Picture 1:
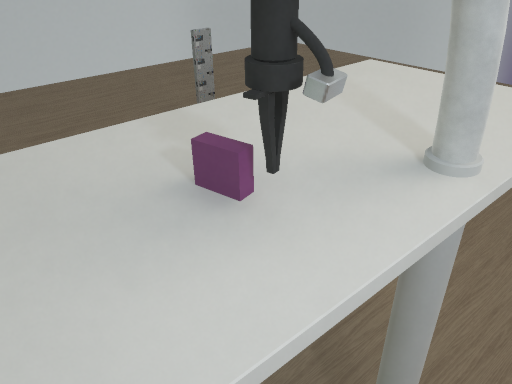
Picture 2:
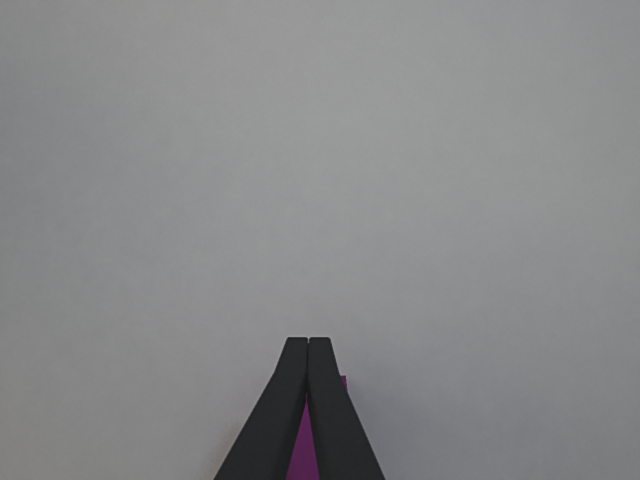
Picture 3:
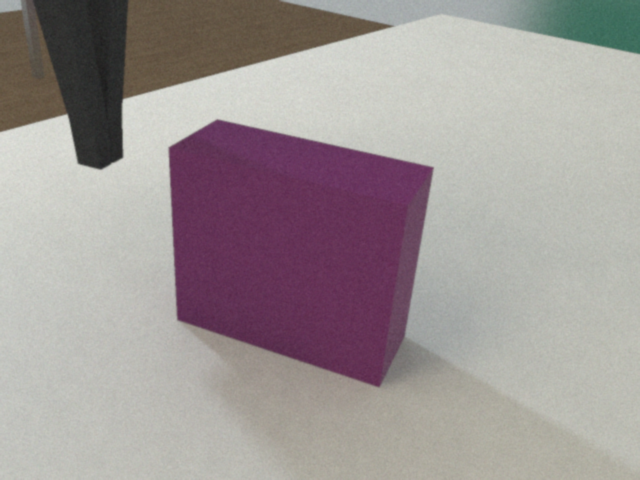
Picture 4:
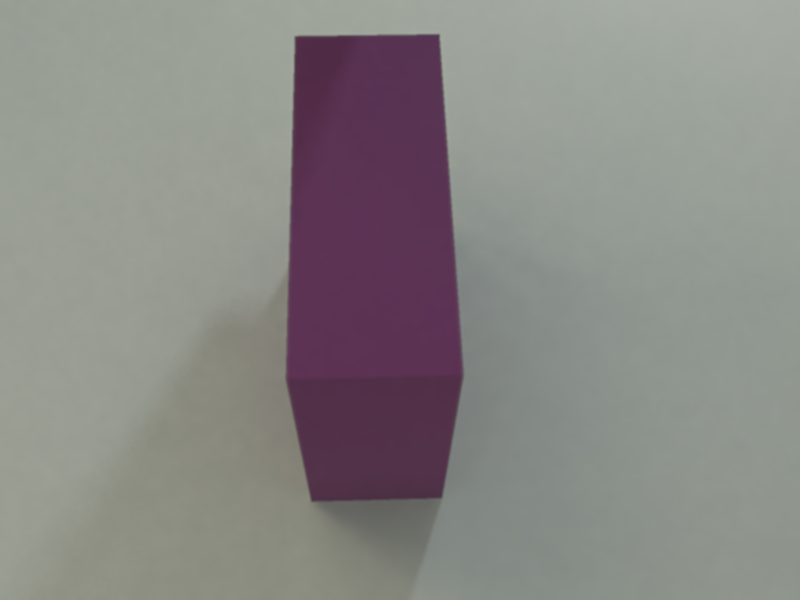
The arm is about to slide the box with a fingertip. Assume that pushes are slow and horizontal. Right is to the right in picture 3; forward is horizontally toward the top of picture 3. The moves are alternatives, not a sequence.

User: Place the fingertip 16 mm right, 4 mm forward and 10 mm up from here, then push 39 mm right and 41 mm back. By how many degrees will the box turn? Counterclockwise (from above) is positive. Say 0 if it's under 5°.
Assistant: 10

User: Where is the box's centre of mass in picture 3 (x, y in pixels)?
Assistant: (295, 249)

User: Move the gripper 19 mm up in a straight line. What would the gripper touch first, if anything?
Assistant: Nothing
